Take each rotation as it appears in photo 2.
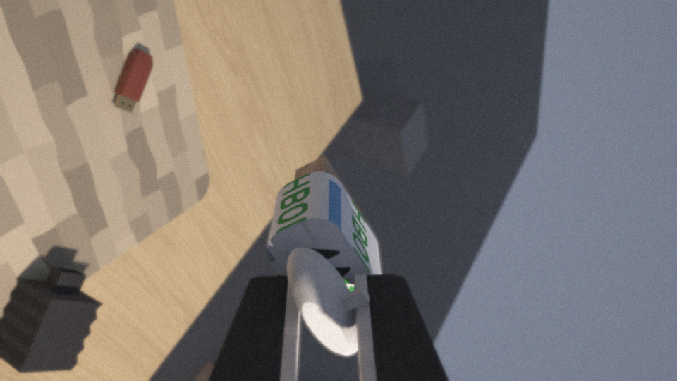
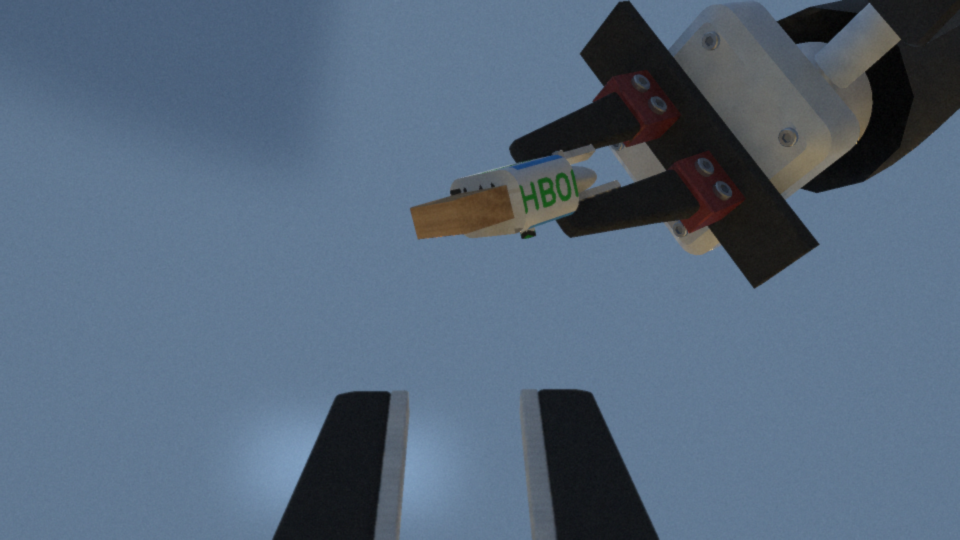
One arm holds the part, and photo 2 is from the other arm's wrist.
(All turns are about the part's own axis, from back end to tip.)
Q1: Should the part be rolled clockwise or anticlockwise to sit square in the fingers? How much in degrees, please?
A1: Anticlockwise, 29°
